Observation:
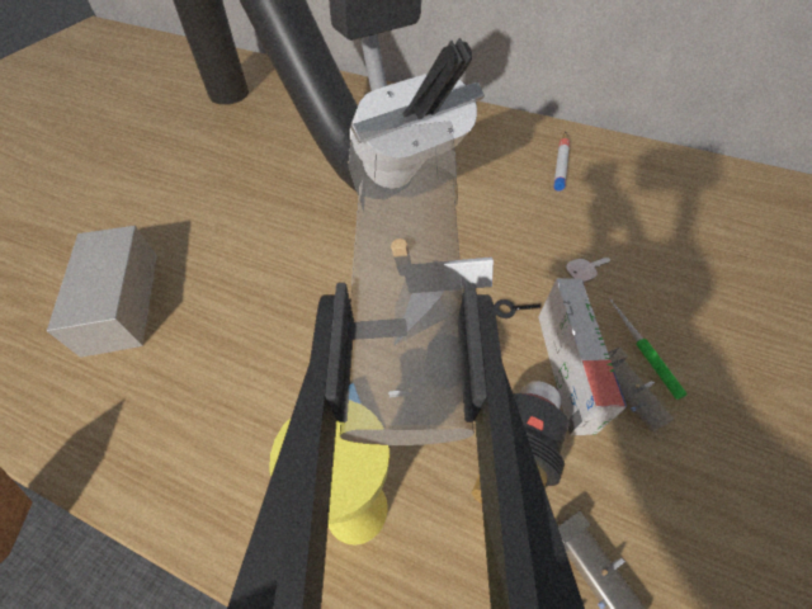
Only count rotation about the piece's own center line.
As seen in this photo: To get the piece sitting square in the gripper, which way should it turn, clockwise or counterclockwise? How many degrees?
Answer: 8.5° clockwise

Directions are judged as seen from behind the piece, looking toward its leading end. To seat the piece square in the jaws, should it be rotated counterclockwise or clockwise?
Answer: clockwise
